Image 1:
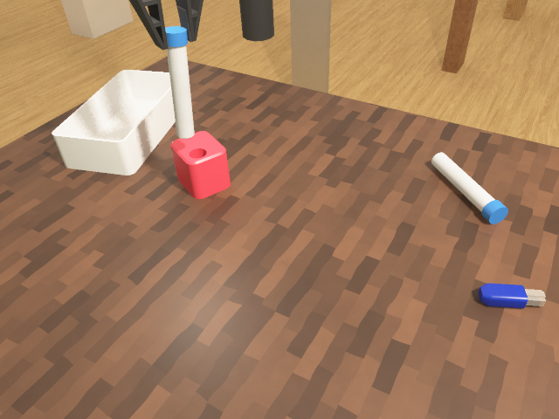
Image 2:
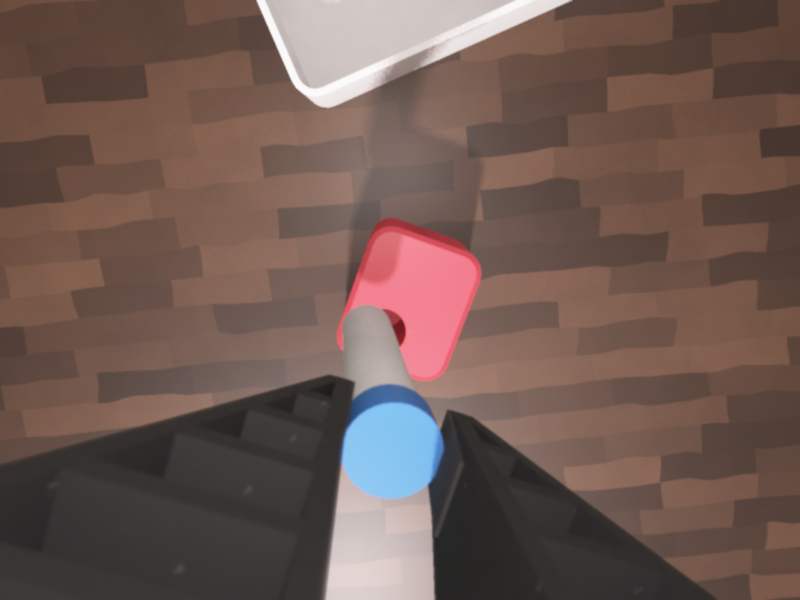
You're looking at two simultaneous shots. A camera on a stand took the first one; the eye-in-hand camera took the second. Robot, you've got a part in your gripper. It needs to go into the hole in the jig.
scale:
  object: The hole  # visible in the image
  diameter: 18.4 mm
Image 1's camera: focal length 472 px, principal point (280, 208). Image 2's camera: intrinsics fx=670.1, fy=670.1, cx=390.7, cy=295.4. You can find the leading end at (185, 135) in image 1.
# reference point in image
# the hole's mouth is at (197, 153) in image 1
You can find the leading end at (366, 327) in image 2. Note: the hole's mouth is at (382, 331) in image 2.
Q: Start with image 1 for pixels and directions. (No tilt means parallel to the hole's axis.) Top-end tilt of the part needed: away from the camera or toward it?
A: The top end needs tilting 3° toward the camera.
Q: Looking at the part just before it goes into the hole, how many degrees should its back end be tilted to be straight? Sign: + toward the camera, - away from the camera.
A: +3°
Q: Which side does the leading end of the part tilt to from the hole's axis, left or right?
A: Left
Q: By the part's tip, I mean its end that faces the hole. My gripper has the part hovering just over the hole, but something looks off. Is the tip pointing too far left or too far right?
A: Too far left.
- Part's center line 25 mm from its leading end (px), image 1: (183, 112)
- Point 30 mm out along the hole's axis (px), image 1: (193, 128)
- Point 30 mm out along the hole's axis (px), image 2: (381, 352)
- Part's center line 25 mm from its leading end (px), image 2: (370, 346)
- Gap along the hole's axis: 22.6 mm
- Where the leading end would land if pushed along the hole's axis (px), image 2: (368, 314)
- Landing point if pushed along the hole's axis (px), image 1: (189, 153)
